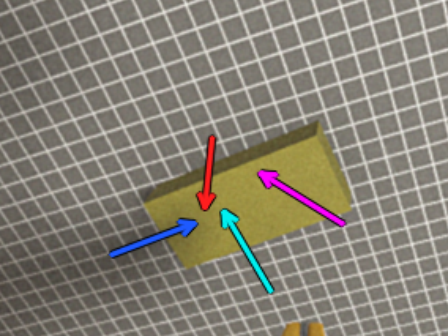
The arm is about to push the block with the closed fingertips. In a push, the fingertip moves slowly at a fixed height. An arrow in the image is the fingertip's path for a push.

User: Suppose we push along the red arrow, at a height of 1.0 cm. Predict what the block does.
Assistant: It slides, and turns counterclockwise by about 30° (seen from above).
